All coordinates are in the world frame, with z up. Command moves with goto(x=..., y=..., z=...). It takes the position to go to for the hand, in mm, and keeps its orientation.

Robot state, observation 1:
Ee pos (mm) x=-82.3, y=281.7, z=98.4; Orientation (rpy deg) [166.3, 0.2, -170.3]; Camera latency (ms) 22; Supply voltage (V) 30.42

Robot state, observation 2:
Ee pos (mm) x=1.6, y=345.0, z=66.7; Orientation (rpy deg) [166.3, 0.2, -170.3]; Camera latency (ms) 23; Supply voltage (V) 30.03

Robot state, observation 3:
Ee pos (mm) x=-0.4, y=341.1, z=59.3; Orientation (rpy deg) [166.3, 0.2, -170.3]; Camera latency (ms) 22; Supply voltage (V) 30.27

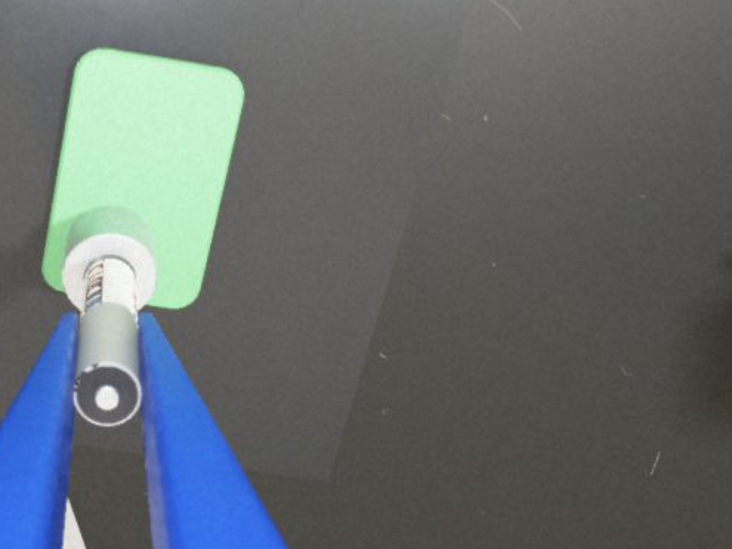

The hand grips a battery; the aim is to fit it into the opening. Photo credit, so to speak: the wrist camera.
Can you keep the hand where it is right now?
goto(x=-0.4, y=341.1, z=59.3)
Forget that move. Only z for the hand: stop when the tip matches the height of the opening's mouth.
goto(x=-0.4, y=341.1, z=56.5)
